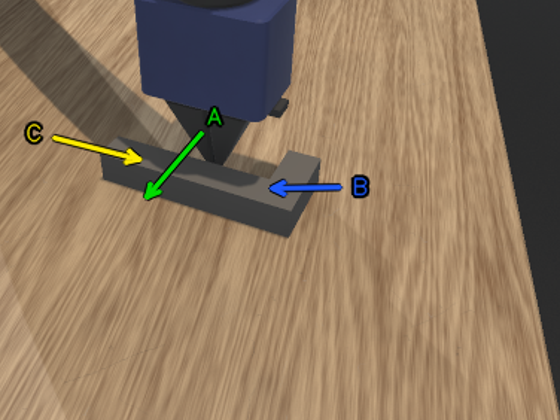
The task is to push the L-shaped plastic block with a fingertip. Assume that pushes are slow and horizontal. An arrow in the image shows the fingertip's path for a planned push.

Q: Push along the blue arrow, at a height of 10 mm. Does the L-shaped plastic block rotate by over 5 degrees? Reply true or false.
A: false
